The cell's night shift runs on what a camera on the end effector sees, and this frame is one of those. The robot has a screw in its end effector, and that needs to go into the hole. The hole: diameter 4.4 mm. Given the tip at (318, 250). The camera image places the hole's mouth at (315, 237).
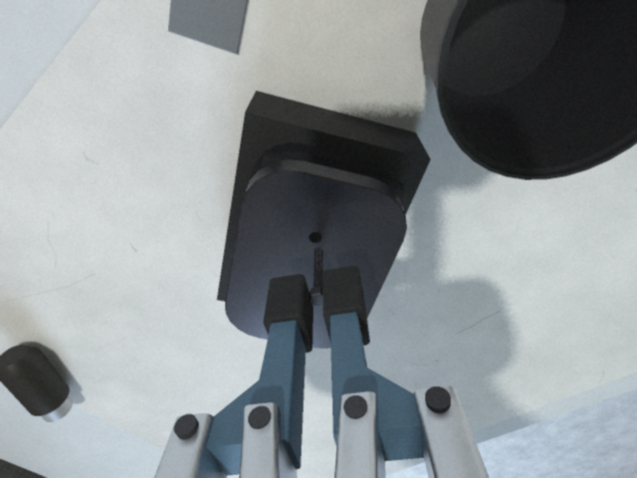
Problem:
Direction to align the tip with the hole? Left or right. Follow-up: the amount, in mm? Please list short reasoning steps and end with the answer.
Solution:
Tip at (318, 250), hole at (315, 237)
Gap along the axis ≈ 1.8 mm
Pushed straight in, it lands at (318, 247)
Its miss has a component of 3.3 px right
Scale that way ≈ 3.03 px/mm
Offset = 3.3 / 3.03 = 1.1 mm
=> 1.1 mm left

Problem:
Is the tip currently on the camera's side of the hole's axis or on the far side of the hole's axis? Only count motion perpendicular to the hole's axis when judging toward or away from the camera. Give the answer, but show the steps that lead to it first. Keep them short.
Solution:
Tip at (318, 250), hole at (315, 237)
Gap along the axis ≈ 1.8 mm
Pushed straight in, it lands at (318, 247)
Its miss has a component of 10.0 px away from the camera
Scale that way ≈ 2.46 px/mm
Offset = 10.0 / 2.46 = 4.1 mm
=> far side
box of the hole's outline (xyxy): [308, 232, 322, 243]
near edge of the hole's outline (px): (315, 231)
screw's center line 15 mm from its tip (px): (318, 280)
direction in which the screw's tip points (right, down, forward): [0.01, -0.57, 0.82]
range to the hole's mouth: 13.0 cm
